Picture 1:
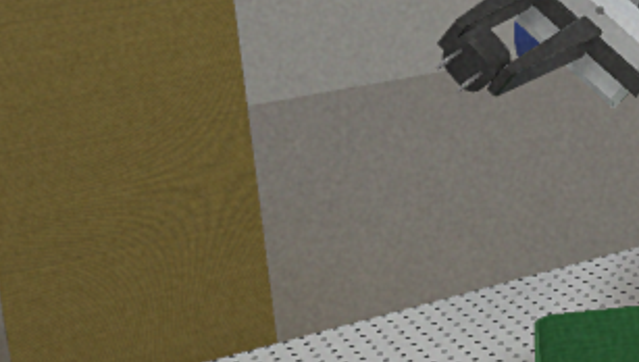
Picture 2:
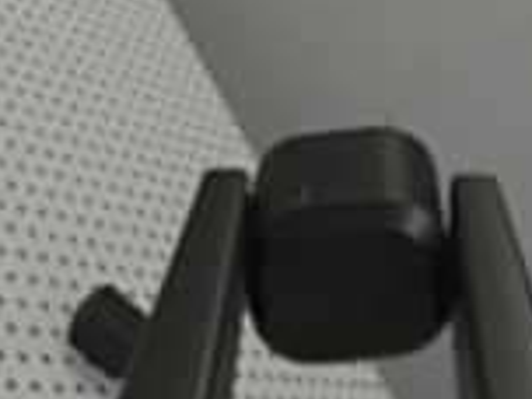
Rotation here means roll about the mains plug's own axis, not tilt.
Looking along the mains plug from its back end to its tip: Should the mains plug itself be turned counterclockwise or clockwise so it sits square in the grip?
Clockwise

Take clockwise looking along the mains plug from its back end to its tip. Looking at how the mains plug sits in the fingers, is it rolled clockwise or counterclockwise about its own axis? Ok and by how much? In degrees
Counterclockwise, 7.6°
